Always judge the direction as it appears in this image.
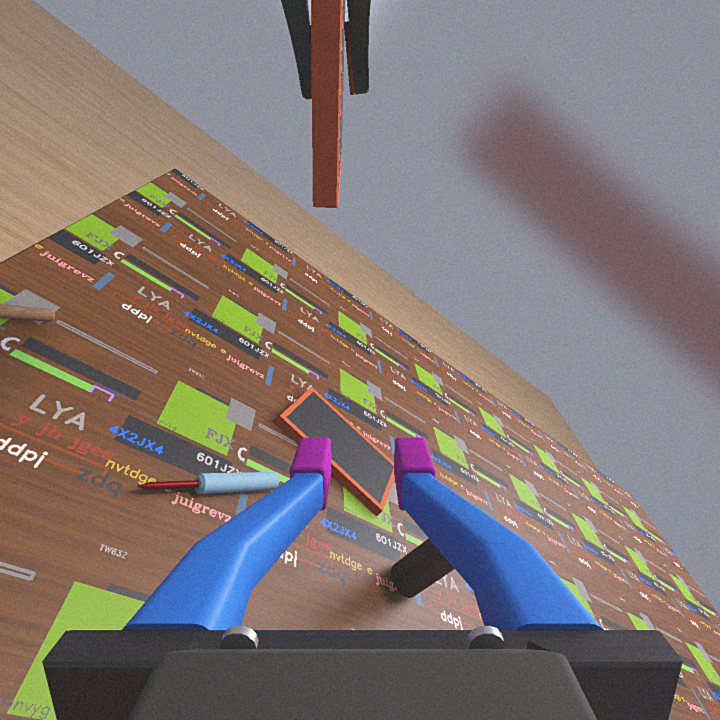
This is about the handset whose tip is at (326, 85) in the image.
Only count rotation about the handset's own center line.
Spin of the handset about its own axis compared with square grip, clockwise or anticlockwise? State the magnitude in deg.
Clockwise, 8°
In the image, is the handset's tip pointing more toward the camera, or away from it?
Toward
